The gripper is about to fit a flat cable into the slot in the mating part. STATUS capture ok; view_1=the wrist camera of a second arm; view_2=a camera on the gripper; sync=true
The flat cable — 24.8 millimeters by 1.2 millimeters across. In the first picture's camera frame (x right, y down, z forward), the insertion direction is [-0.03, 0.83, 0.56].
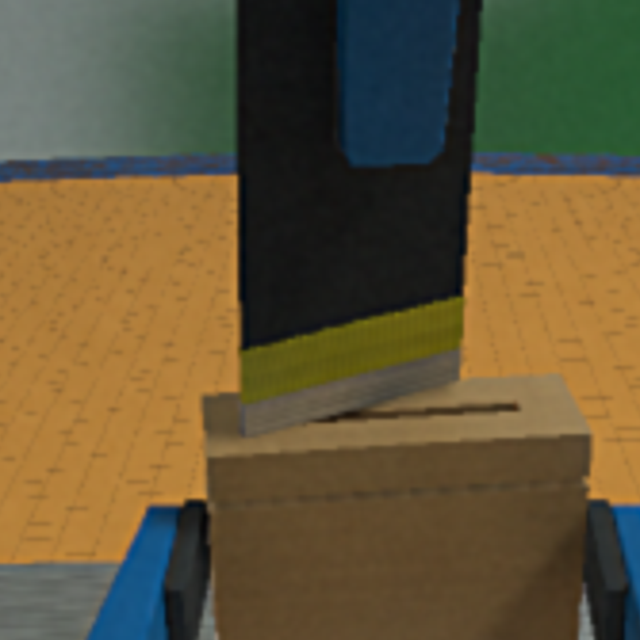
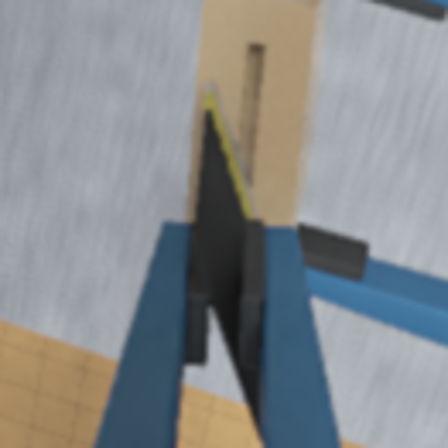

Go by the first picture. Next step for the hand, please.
Swing the flat cable's rear end 7° away from the camera, pivoting on its leading end. Roll it 22° clockwise, as seen from its rear end. Move the flat cable 4 mm right. Then guide it straight in.
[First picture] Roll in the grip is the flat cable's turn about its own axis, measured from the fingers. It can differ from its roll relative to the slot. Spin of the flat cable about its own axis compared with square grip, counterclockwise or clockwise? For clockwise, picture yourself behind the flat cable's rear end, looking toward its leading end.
Counterclockwise
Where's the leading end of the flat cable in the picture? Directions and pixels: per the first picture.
(353, 406)
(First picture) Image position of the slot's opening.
(392, 412)
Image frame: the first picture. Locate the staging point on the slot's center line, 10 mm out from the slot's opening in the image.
(392, 322)
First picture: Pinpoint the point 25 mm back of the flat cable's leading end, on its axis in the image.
(358, 183)
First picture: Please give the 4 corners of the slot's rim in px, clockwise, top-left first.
(264, 415), (514, 401), (518, 410), (266, 425)
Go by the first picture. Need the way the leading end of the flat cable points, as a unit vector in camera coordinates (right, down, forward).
[-0.06, 0.76, 0.65]
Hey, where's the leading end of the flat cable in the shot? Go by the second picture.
(237, 162)
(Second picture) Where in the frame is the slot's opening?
(246, 135)
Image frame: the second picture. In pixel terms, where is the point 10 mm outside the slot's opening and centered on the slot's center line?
(236, 165)
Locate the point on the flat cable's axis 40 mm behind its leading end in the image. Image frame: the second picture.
(231, 310)
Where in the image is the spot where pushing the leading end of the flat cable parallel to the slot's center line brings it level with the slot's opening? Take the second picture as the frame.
(238, 161)
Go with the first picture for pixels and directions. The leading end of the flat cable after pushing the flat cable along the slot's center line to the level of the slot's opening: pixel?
(353, 411)
